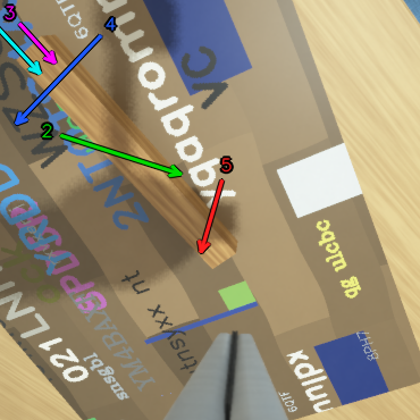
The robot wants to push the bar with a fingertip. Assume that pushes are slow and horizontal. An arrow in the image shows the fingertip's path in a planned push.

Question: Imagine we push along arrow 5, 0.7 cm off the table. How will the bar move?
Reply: It slides, and turns clockwise by about 15° (seen from above).
